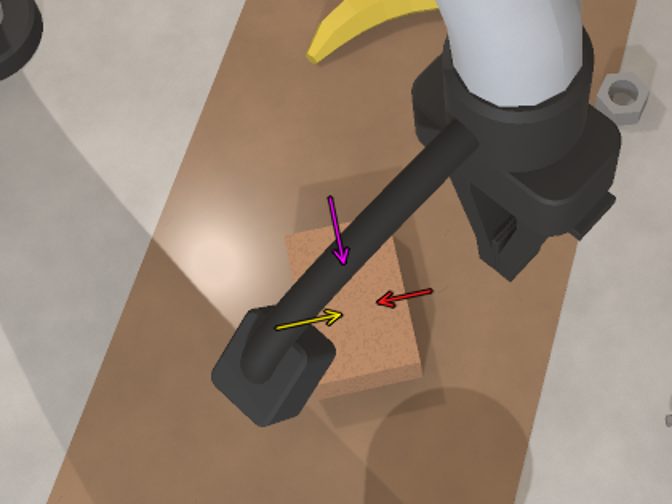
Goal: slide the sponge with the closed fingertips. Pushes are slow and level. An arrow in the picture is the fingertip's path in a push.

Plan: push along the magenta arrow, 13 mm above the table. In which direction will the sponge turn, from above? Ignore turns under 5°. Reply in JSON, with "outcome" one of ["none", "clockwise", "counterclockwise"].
{"outcome": "none"}
